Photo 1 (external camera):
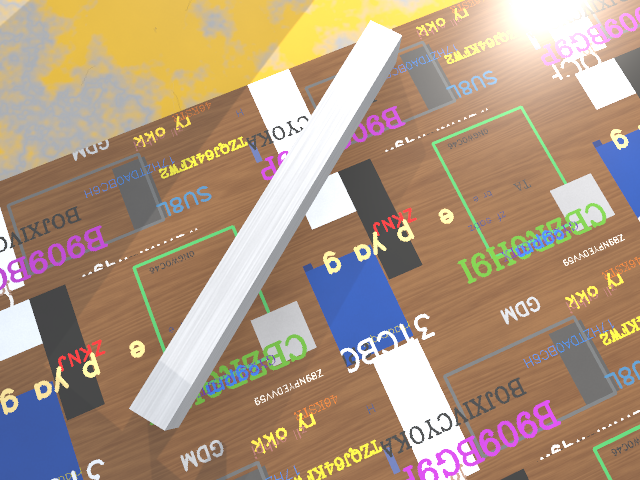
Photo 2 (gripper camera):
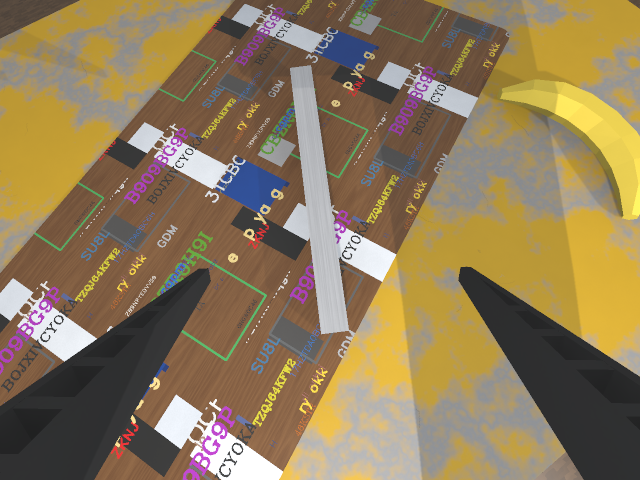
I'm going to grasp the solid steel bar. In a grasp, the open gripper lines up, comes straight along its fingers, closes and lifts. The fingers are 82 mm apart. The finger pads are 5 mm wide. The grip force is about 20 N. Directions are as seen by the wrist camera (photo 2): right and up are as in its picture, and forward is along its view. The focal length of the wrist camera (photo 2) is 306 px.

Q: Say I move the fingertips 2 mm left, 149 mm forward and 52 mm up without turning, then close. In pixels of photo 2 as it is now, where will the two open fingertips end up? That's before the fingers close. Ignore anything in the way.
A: [272, 190] and [373, 188]

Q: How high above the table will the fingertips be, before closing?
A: 13 mm

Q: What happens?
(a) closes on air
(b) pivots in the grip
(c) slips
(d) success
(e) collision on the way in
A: d
